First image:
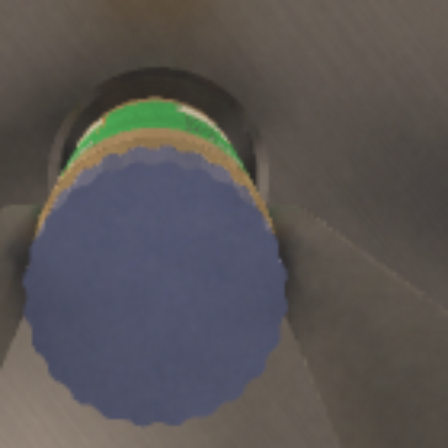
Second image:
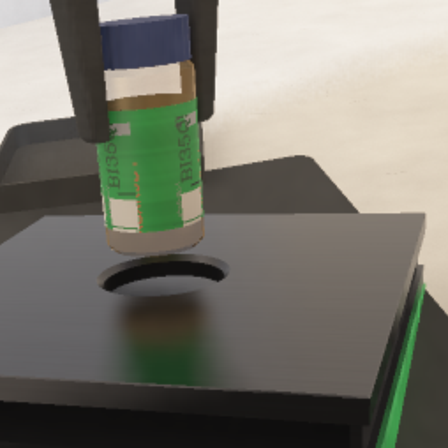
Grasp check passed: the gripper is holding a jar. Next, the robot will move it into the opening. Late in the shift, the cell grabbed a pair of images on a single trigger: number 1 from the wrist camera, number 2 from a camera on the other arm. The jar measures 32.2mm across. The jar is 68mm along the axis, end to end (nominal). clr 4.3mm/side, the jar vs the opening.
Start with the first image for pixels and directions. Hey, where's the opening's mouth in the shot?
(158, 178)
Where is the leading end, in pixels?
(154, 181)
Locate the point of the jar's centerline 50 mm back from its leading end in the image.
(155, 250)
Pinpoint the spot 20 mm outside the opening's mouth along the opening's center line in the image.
(158, 198)
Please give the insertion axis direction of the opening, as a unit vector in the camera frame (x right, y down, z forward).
[0.00, 0.01, 1.00]
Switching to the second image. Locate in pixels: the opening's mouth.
(162, 273)
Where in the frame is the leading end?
(156, 244)
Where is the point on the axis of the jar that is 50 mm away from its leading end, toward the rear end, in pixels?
(142, 85)
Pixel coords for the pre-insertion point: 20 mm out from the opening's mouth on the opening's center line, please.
(157, 214)
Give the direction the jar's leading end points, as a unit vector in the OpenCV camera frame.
[0.10, 0.89, 0.44]
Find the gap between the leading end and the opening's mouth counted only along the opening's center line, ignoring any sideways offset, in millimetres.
10.1 mm
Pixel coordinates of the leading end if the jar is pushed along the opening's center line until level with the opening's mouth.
(158, 273)
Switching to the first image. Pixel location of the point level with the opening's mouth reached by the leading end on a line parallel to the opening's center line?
(154, 171)
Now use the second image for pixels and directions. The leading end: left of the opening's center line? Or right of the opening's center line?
Left
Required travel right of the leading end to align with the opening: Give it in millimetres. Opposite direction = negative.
1.4
